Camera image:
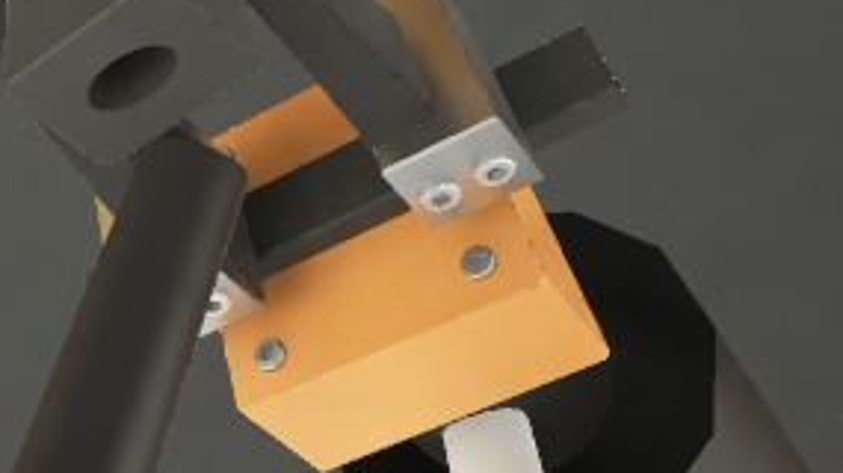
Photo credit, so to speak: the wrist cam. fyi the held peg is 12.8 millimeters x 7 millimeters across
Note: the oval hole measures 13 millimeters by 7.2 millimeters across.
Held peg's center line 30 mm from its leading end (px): (119, 373)
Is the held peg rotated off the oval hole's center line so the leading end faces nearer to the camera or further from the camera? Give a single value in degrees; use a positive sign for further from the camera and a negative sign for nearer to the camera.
-1.5
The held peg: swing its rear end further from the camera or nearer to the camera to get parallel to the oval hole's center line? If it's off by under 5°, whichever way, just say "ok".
ok
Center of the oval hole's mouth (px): (131, 79)
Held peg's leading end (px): (197, 158)
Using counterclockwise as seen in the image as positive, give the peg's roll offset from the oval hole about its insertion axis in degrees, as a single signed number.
-46.8
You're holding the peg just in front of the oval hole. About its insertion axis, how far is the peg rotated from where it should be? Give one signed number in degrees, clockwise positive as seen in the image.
+46.8°
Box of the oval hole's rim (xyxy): [86, 45, 177, 111]
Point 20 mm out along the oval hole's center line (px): (143, 203)
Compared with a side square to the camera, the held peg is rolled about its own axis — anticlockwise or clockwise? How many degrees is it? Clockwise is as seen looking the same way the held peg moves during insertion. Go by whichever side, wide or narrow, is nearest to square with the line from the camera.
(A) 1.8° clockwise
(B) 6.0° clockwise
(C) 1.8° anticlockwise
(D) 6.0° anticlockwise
D
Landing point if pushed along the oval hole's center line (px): (191, 119)
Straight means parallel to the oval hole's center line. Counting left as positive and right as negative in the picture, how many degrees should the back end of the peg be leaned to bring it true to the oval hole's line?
-21.3°
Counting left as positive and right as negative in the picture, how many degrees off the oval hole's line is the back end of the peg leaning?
21.3°
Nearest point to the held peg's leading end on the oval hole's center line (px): (135, 118)
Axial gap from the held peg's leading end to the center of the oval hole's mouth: 7 mm
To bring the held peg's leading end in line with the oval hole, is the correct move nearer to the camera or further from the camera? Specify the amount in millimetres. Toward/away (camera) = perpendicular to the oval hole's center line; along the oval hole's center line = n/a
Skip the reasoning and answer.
Nearer, 8 mm
